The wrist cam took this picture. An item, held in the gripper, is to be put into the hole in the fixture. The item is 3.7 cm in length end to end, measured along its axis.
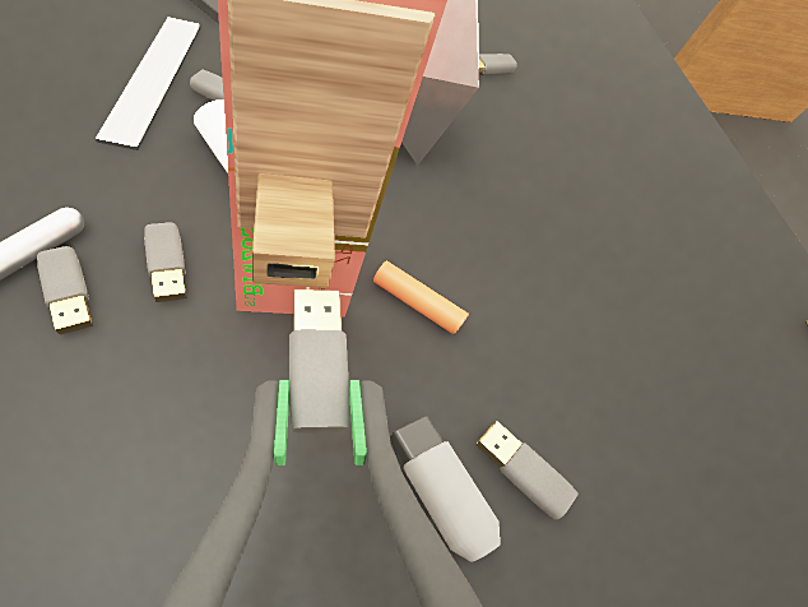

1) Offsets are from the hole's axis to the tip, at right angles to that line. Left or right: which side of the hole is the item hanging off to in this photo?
right
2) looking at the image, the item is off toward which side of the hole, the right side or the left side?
the right side
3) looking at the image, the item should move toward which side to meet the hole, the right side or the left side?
the left side
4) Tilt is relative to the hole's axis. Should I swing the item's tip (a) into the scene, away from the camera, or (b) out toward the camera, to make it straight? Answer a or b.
a
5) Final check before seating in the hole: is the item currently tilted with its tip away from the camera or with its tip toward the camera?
It is tilted with its tip 8° toward the camera.
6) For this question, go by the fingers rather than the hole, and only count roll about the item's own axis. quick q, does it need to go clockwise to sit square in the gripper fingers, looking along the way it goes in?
no
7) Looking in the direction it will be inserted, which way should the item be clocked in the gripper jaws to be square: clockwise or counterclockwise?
Counterclockwise
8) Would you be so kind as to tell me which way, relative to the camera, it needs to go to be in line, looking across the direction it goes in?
Toward the camera
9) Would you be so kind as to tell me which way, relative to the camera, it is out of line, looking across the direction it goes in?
Away from the camera
